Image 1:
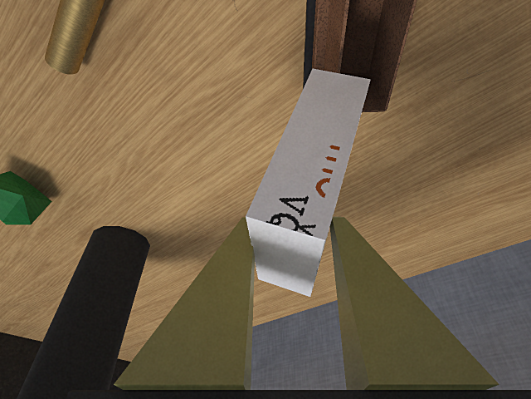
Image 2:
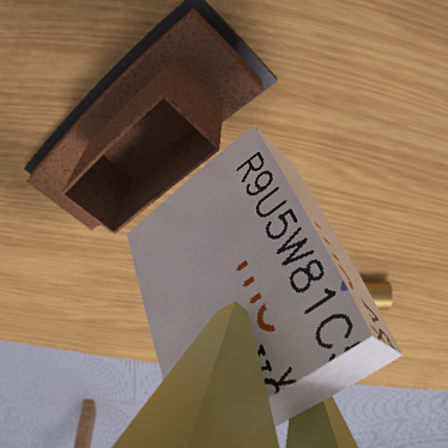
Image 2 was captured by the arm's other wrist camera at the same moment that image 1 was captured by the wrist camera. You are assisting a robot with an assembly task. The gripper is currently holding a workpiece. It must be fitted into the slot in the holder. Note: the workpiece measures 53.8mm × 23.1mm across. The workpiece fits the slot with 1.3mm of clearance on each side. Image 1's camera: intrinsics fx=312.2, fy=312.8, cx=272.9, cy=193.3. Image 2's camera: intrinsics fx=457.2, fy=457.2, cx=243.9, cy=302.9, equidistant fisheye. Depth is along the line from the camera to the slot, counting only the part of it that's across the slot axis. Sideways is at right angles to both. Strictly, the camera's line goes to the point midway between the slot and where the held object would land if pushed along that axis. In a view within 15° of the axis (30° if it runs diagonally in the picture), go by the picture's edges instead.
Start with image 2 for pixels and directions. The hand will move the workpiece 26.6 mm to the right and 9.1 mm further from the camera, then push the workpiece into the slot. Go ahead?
No. That move goes the wrong way. Swing the workpiece's rear end 20.7 deg to the left and 4.3 deg nearer to the camera, pivoting on its leading end. Shift the workpiece 26.6 mm to the left and 9.1 mm further from the camera. Then guide it straight in.
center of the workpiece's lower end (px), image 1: [332, 124]
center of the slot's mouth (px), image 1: [370, 56]
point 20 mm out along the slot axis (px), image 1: [380, 78]
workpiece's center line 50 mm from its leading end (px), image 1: [301, 212]
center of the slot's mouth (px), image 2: [135, 171]
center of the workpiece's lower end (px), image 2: [209, 197]
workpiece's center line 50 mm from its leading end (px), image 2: [262, 328]
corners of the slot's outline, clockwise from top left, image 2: [64, 194], [163, 98], [216, 148], [113, 231]
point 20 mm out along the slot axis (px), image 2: [123, 203]
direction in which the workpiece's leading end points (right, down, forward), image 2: [-0.32, -0.81, 0.50]
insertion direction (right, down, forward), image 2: [0.00, -0.74, 0.67]
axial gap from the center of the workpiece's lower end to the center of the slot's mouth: 19.3 mm
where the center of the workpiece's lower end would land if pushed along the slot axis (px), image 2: [212, 166]
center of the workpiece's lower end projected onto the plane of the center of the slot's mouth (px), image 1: [327, 101]
